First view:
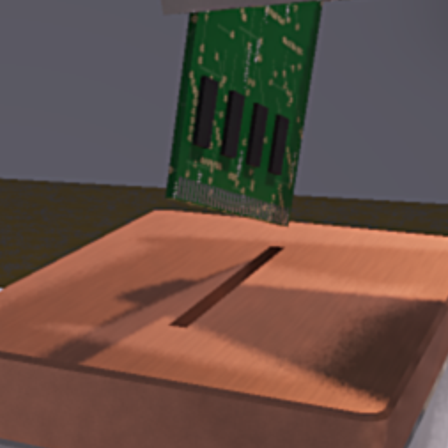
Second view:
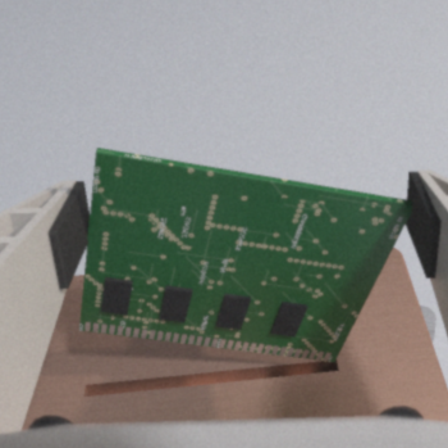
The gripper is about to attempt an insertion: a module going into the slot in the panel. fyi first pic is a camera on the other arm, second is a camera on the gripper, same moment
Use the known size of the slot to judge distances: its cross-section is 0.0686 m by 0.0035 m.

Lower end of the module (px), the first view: (234, 214)
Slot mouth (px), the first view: (233, 281)
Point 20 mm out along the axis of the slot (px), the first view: (242, 183)
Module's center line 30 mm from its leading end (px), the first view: (256, 59)
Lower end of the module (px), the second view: (210, 344)
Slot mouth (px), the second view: (212, 377)
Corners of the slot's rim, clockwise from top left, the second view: (85, 384), (336, 359), (339, 370), (83, 397)
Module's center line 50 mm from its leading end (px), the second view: (253, 205)
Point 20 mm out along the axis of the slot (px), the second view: (206, 334)
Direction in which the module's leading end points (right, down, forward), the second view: [-0.23, 0.77, 0.59]
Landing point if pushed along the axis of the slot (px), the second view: (215, 373)
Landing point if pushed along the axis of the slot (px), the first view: (228, 280)

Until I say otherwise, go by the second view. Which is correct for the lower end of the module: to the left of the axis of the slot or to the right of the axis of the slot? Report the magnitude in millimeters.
Right, 0.9 mm

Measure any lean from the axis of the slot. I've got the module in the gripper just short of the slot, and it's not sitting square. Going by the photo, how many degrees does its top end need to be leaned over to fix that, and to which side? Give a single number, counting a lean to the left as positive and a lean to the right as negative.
15°

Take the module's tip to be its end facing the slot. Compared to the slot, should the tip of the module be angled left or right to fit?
Right.

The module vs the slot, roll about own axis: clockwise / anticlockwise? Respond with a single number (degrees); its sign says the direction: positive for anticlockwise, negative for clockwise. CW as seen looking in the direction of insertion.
-5

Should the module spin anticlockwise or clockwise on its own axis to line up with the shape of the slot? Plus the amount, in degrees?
Anticlockwise, 5°

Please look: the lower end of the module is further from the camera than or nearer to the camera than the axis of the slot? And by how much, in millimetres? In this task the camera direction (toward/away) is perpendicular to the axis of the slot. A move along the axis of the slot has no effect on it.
Further, 1.3 mm

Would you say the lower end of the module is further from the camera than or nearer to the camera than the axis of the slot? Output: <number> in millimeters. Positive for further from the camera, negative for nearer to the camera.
1.3

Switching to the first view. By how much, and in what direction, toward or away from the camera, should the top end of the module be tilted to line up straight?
15° toward the camera

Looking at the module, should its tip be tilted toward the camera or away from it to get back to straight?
away
